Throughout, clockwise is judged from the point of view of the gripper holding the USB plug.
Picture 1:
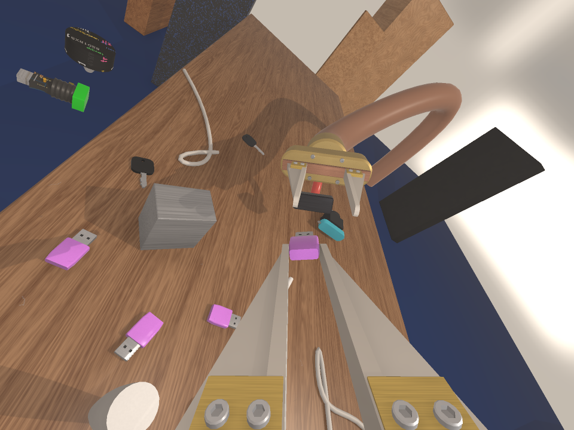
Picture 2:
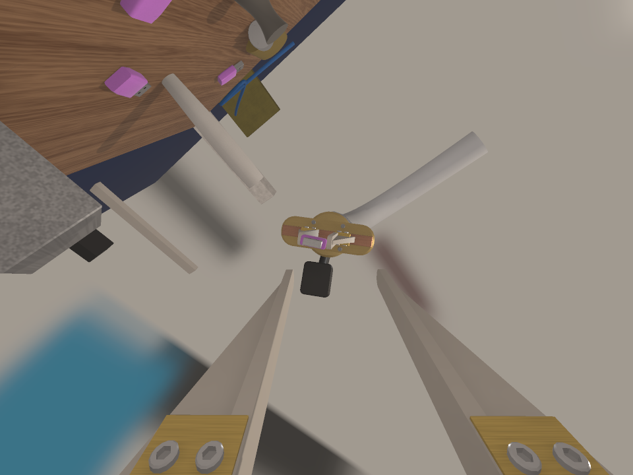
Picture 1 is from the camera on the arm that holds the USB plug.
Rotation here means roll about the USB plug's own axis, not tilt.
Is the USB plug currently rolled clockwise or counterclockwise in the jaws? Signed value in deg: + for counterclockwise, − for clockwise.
5
